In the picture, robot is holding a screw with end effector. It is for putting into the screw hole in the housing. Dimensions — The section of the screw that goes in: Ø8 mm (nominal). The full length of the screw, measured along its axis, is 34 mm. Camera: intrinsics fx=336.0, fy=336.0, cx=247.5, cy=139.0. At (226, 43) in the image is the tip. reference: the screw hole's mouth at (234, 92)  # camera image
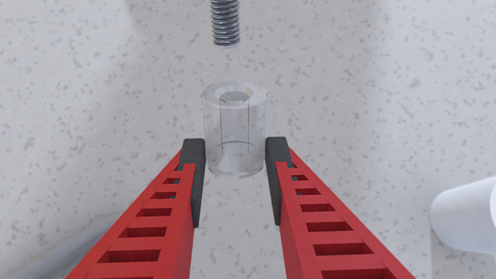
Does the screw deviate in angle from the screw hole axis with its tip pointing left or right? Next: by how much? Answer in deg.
2 deg right
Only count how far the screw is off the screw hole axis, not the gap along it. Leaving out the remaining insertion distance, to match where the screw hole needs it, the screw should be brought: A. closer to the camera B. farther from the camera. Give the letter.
A
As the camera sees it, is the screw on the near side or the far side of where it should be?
the far side
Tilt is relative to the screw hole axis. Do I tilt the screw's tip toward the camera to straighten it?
Yes.
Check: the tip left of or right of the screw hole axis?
Left
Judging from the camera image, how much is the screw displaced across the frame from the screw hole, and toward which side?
1.7 mm toward the left
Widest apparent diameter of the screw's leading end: 27 px
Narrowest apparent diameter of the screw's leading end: 9 px
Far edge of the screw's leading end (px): (226, 39)
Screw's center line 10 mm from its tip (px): (224, 6)
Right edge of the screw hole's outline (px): (249, 92)
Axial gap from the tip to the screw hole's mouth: 11.4 mm
